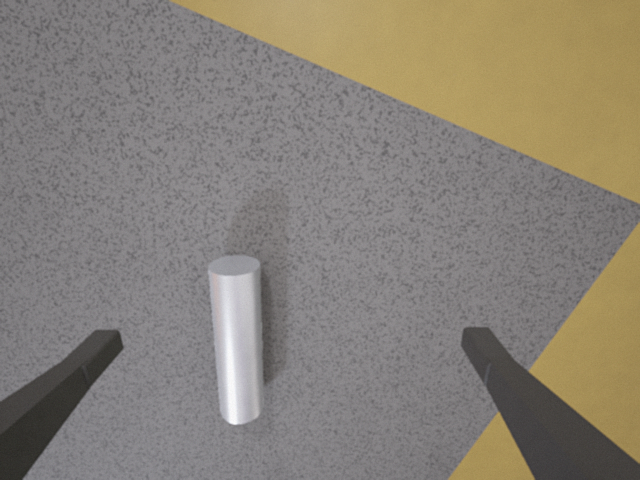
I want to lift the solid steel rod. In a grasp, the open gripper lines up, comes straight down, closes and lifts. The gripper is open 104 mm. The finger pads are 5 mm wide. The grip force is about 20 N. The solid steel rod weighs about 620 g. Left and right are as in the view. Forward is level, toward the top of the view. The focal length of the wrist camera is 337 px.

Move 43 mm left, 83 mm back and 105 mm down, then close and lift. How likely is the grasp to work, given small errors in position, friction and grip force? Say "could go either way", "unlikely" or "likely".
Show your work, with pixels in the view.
Open fingertips: (169, 345) and (321, 344)
Their height above the table: 9 mm
Way in: clear.
The fingers overlap it by 21 mm from their tips.
Width at the pads: 30 mm
Once gripped, the pads press on it head-on.
Weight: about 620 g
Center of mass: (238, 341), 8 mm horizontally from the middle of where it's gripped
The pads can hold that.
Answer: likely

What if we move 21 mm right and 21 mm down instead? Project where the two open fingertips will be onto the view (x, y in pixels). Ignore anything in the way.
(211, 304) and (496, 302)

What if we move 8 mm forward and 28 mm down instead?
(159, 274) and (435, 272)

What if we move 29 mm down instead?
(164, 293) and (432, 291)

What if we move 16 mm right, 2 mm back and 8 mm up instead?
(165, 362) and (527, 360)
